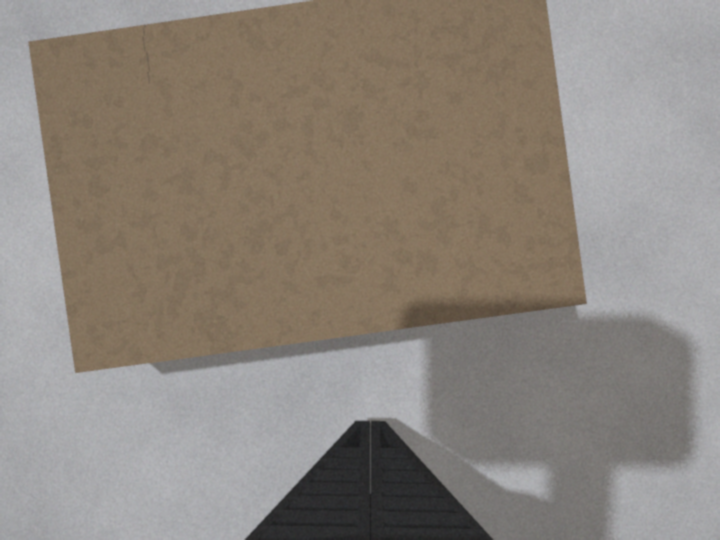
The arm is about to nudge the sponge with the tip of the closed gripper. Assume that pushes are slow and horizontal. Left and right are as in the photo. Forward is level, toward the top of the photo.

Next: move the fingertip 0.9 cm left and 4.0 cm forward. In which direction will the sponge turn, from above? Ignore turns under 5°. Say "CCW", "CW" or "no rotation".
no rotation
